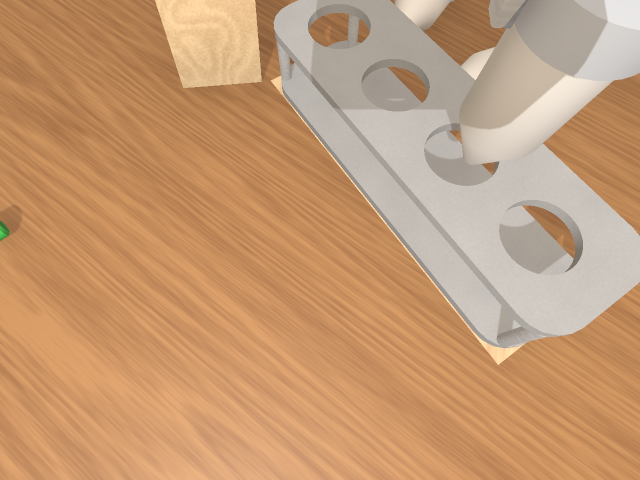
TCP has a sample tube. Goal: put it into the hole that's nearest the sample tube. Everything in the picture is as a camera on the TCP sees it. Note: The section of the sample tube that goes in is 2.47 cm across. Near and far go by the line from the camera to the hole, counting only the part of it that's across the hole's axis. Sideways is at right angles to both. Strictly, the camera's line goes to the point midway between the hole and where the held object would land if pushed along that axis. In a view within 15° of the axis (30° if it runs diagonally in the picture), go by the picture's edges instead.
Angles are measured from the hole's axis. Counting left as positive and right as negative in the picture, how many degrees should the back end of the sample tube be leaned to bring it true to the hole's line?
4.1°
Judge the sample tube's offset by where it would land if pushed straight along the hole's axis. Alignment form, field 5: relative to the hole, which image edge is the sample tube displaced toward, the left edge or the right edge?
Right edge
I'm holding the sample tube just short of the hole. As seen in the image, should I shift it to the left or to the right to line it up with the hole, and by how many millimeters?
To the left, 3.7 mm
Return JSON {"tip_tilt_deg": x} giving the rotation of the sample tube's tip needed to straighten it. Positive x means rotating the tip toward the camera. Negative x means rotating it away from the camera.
{"tip_tilt_deg": 5.6}
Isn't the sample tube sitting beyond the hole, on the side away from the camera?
No
